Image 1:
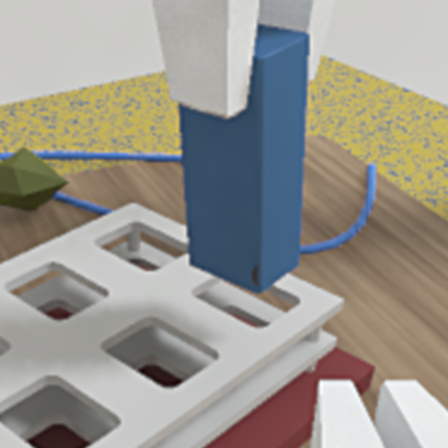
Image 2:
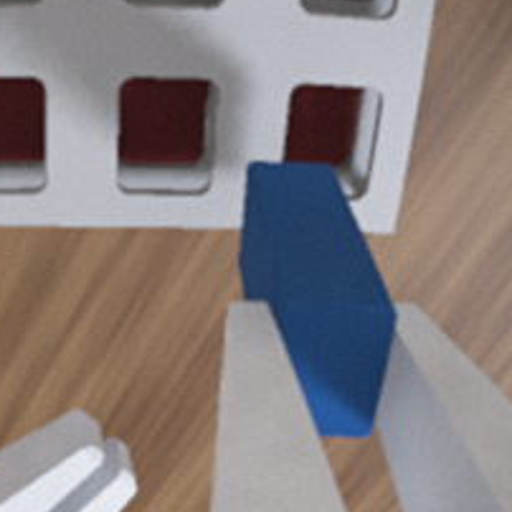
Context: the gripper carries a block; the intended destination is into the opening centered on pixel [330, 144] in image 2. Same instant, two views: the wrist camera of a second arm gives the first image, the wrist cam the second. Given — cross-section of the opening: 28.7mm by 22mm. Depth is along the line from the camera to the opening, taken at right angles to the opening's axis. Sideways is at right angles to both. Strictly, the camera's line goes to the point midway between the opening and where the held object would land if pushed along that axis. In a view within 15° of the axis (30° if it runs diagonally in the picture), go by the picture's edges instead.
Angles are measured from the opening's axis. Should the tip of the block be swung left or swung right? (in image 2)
It should be swung left.
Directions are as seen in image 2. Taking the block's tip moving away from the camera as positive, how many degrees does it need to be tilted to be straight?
-4°
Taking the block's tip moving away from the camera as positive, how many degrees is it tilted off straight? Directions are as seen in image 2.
4°
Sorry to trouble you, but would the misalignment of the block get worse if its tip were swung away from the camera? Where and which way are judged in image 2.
Yes
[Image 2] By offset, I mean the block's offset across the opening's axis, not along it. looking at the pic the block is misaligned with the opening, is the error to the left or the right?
to the left
